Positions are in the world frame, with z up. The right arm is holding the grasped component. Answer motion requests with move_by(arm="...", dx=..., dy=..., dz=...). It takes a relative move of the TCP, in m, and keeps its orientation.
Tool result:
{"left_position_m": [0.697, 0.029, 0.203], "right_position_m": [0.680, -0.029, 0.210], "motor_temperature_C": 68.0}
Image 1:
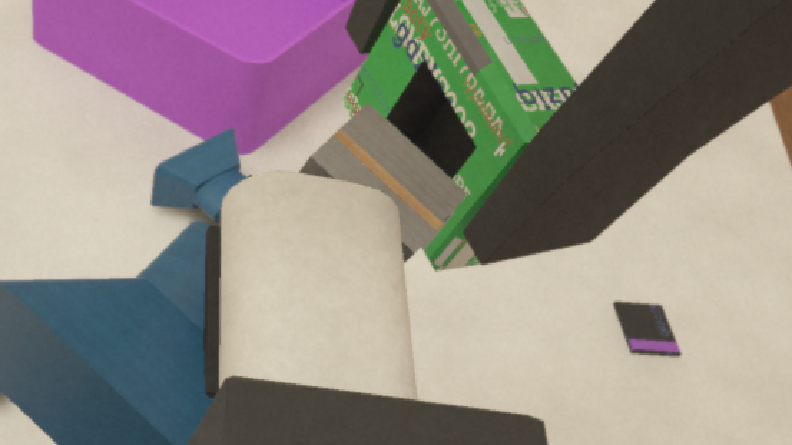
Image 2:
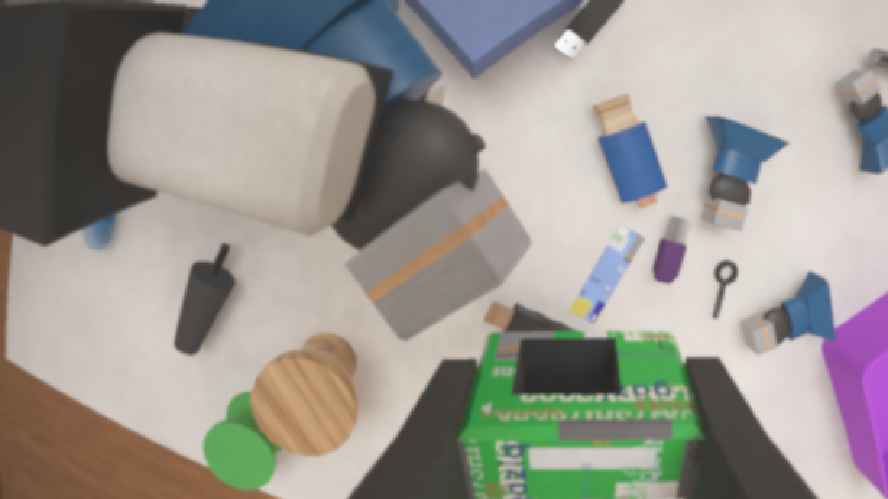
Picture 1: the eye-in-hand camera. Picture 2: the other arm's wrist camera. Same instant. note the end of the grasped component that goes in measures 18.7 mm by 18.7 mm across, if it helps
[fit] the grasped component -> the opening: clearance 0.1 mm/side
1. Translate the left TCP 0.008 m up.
move_by(arm="left", dx=0.000, dy=0.000, dz=0.008)
